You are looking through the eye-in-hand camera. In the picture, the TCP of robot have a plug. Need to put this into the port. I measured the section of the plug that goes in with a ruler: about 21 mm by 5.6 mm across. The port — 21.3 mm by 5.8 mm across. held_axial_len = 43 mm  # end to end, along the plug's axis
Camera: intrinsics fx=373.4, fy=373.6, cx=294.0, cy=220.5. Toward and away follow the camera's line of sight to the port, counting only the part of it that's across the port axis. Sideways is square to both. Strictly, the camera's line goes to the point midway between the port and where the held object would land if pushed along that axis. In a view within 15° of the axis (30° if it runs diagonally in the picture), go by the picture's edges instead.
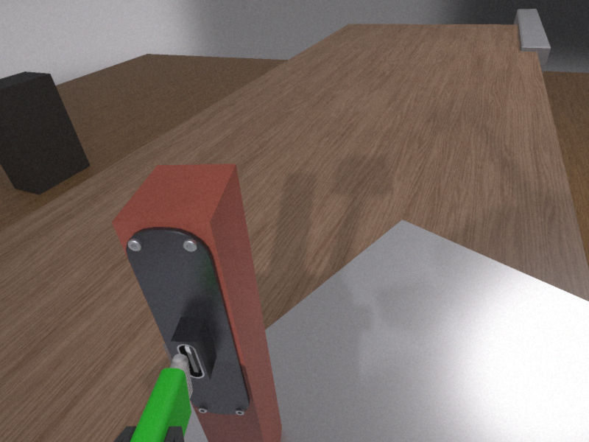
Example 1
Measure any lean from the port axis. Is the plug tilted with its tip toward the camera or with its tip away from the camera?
It's tilted 13° with its tip away from the camera.

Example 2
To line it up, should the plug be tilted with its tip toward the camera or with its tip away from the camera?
Tilt it 13° with its tip toward the camera.

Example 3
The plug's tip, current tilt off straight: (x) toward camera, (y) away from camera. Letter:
y

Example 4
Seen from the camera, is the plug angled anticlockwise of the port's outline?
No

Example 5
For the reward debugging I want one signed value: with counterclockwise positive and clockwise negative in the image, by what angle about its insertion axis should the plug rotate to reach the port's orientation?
3°

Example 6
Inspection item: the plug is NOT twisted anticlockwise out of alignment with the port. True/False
True

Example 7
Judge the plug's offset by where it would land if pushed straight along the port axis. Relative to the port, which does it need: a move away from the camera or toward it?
toward

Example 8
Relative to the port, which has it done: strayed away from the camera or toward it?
away

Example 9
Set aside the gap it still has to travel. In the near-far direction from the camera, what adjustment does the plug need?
Move it nearer the camera.

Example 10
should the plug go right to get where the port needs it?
yes
